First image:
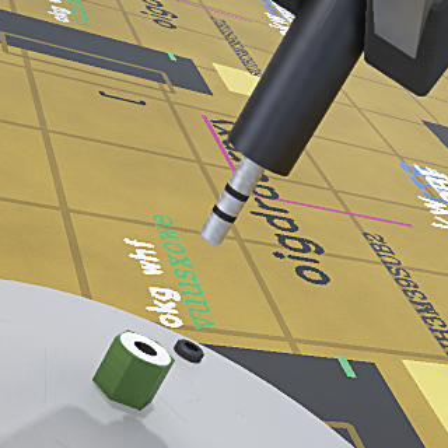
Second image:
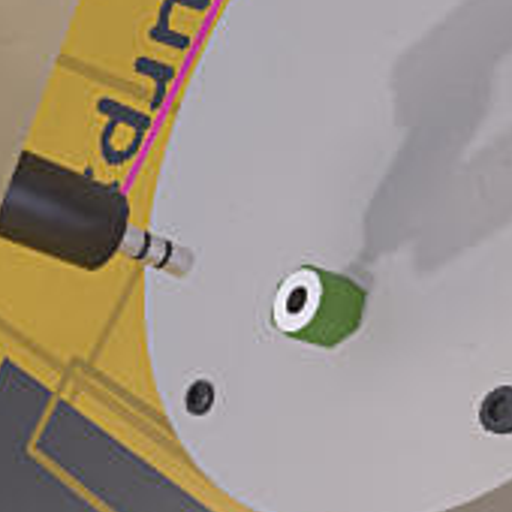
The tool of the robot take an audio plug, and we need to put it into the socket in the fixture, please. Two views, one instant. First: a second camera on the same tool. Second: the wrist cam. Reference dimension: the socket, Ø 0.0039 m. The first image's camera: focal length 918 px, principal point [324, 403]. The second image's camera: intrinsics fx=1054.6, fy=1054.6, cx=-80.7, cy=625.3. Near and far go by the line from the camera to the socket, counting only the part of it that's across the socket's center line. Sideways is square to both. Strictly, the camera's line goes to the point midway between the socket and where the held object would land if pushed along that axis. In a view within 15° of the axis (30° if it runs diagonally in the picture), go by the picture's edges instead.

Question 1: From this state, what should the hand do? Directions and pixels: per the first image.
Tilt the audio plug's tail end 4° away from the viewer, pivoting on its tip. Then guide it straight in.
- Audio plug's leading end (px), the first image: [208, 240]
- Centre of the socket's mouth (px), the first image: [145, 348]
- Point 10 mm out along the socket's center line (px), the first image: [176, 293]
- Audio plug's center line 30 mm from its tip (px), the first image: [320, 49]
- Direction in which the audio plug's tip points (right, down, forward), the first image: [-0.53, 0.75, 0.39]
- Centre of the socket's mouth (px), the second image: [296, 300]
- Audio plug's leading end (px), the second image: [187, 264]
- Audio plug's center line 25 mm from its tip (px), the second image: [27, 200]
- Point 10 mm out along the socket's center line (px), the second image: [241, 284]
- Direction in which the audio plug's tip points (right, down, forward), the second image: [0.86, 0.12, 0.50]
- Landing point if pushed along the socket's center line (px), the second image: [297, 296]
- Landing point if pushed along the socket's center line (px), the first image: [147, 350]
